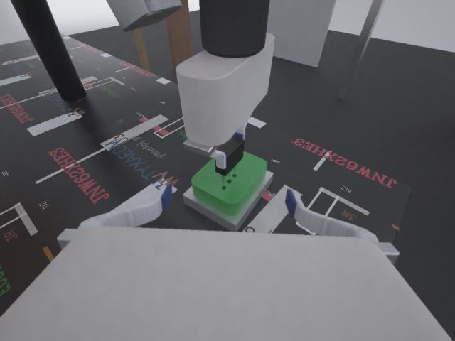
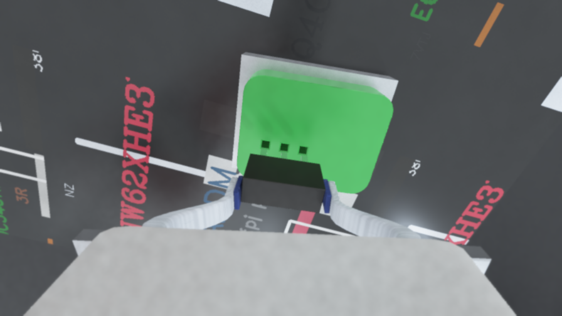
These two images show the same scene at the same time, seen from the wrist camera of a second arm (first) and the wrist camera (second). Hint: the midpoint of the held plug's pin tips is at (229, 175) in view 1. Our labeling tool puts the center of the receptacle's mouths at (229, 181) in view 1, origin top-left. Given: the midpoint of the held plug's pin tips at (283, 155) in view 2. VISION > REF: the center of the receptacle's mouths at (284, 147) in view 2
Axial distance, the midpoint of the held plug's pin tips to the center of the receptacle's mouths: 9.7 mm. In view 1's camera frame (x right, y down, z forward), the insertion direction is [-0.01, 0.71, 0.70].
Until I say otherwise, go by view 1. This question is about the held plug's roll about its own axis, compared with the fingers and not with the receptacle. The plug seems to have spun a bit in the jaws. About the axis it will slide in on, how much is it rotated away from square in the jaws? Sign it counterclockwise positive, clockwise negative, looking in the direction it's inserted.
-7°

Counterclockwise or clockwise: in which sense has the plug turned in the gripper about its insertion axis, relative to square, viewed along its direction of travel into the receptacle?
Clockwise

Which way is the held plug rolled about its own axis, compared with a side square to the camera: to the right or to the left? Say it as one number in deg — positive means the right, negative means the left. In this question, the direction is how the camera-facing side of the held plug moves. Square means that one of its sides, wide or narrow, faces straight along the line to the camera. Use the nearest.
-32

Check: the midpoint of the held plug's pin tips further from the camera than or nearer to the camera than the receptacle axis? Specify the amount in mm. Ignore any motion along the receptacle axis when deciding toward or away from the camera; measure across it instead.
0 mm
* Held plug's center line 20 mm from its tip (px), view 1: (229, 163)
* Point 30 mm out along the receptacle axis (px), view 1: (229, 162)
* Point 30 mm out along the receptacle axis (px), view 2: (283, 170)
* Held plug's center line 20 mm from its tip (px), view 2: (283, 171)
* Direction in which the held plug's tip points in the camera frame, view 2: [0.03, -0.43, 0.90]
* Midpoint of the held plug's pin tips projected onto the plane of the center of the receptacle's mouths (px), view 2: (284, 148)
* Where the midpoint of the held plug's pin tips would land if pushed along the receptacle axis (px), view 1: (229, 181)
